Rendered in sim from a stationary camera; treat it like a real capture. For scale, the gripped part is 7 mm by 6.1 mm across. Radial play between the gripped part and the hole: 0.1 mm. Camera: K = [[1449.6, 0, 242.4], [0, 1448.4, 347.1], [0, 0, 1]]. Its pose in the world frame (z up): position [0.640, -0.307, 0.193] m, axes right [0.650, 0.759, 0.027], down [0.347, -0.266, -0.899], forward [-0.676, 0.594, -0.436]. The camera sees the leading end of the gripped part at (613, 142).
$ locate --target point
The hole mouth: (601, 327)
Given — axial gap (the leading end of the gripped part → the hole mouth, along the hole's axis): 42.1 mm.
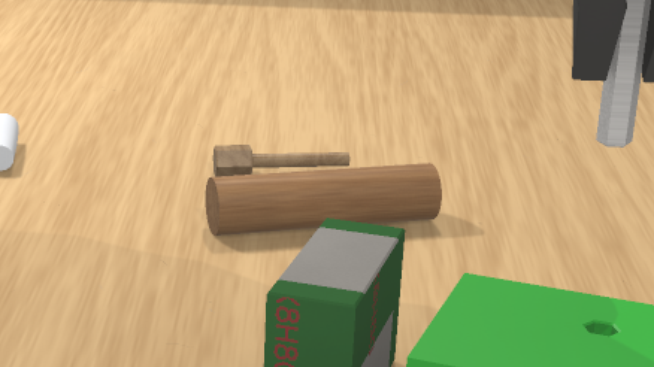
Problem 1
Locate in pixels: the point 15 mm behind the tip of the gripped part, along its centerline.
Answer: (623, 69)
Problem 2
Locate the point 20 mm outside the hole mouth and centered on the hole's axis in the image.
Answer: (614, 240)
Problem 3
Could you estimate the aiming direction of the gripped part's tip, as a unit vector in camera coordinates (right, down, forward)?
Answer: [0.00, 0.88, 0.48]
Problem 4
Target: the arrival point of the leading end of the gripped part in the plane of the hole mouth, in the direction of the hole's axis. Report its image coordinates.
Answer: (586, 334)
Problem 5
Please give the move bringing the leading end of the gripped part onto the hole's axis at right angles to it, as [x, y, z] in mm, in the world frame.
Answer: [0.1, 5.2, 0.0]
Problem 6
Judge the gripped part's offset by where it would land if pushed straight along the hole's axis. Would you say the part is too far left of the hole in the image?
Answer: Yes
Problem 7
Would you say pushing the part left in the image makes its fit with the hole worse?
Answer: Yes
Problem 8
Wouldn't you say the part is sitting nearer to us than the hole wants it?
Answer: Yes
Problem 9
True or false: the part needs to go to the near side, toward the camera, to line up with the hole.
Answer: False
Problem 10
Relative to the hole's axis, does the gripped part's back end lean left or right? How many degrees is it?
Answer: 1 degree left
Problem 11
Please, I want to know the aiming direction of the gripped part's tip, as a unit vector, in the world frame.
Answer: [-0.02, 0.05, -1.00]
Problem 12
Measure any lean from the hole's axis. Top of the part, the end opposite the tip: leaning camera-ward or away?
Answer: Camera-ward
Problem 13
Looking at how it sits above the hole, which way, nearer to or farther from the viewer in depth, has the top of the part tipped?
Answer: Toward the viewer
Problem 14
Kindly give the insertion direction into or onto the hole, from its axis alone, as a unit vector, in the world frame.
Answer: [0.00, 0.00, -1.00]
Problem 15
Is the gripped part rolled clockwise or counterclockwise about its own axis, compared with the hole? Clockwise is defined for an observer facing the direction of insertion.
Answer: counterclockwise
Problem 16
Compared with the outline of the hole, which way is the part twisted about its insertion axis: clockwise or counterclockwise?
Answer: It's twisted counterclockwise.
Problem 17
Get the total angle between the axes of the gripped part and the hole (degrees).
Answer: 3
